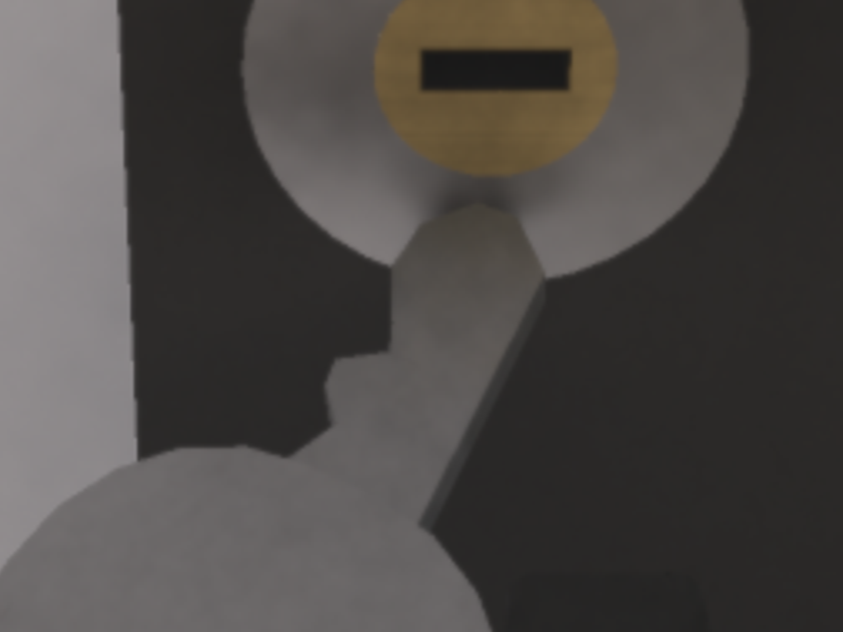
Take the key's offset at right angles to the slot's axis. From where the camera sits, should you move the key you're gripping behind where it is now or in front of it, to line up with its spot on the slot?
In front
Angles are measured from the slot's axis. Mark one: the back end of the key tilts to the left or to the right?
left
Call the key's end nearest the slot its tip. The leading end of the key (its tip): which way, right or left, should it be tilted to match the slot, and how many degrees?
Left, 31°
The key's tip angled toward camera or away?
toward
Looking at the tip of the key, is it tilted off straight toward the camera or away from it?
Toward
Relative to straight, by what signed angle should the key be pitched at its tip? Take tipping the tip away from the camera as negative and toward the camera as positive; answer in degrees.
-11°
